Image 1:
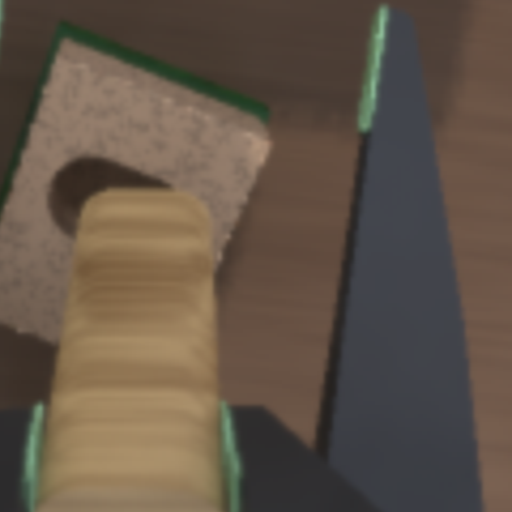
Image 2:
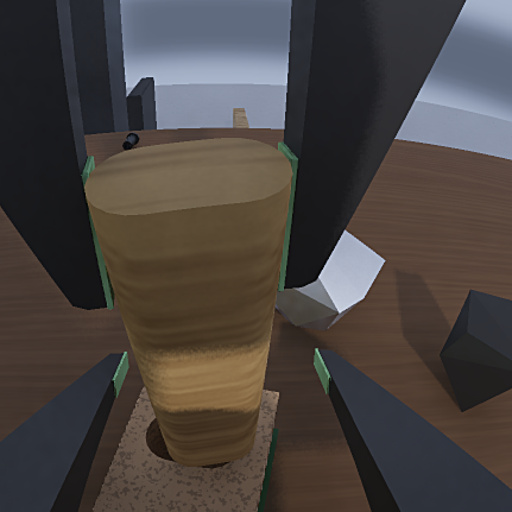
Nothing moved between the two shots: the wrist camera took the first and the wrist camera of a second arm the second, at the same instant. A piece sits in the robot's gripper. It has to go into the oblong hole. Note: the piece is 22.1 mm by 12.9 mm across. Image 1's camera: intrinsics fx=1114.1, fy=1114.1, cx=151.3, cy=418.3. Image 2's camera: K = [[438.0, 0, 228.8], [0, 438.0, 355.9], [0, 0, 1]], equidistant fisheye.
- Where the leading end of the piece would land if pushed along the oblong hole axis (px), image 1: [144, 222]
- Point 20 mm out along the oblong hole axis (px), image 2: [187, 389]
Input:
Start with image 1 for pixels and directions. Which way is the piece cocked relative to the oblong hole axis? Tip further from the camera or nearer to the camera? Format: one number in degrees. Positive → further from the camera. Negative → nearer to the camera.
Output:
-11
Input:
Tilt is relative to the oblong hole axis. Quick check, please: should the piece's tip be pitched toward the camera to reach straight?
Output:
No
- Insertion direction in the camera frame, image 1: [-0.02, -0.43, 0.90]
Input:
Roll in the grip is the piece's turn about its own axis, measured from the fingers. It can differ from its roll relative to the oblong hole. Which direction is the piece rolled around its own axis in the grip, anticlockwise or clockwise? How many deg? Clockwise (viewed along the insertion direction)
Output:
0°
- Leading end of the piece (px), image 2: [210, 439]
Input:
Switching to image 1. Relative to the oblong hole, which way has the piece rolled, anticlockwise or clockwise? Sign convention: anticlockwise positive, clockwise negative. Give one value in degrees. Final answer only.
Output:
22
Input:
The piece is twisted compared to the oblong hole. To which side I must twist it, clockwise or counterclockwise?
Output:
Clockwise
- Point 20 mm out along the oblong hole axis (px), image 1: [117, 245]
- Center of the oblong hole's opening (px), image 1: [118, 210]
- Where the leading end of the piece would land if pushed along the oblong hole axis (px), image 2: [211, 443]
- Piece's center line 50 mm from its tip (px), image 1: [135, 398]
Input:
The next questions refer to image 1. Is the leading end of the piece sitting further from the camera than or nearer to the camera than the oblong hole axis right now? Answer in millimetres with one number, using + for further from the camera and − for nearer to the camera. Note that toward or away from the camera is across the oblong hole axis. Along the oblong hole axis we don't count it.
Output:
2.1
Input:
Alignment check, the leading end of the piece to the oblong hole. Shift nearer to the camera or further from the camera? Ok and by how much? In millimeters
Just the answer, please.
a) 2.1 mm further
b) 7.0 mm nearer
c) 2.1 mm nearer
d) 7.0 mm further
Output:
c
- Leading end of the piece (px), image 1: [144, 225]
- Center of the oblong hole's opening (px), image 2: [192, 438]
